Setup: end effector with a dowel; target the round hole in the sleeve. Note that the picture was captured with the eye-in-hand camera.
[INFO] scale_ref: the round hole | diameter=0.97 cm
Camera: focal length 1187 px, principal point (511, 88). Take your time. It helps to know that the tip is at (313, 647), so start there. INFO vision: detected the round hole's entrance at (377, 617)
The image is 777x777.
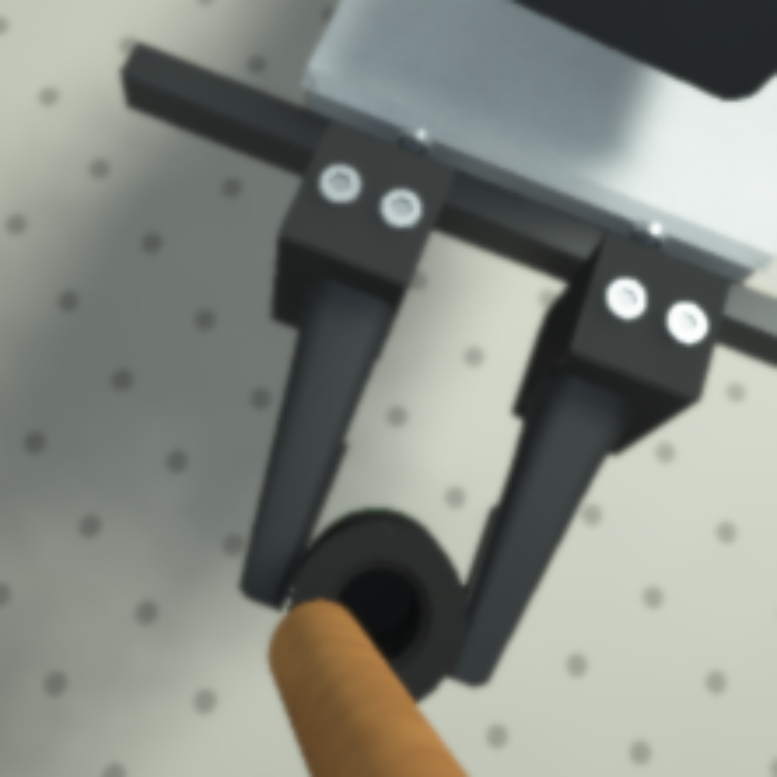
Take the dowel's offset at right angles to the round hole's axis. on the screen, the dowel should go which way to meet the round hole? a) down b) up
b

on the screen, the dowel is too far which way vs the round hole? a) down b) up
a

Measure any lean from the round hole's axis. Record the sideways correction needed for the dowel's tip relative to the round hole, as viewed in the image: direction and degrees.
Right, 10°

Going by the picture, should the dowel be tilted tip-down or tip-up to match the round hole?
tip-down

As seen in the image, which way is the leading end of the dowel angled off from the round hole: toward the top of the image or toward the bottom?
top

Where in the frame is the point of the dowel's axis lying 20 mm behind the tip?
(345, 705)

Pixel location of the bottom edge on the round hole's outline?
(376, 665)

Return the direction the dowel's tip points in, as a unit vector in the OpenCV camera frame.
[-0.29, 0.19, 0.94]

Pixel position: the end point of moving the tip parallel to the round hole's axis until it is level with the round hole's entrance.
(315, 635)
